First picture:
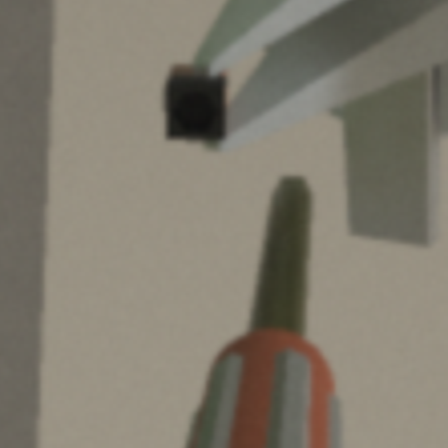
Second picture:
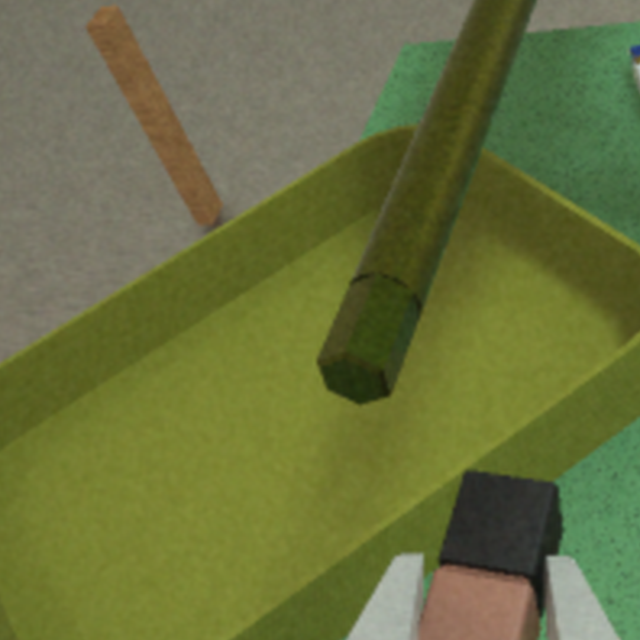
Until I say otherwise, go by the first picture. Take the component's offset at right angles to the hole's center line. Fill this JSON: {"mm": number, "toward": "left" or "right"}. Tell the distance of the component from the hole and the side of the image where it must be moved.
{"mm": 16.7, "toward": "left"}
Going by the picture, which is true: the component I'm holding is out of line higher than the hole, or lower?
lower
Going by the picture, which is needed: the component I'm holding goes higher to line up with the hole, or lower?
higher
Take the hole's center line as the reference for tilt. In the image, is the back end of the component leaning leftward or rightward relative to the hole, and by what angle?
Leftward, 4°
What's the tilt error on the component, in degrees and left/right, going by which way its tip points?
4° right
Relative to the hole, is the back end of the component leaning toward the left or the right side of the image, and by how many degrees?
Toward the left side, 4 degrees
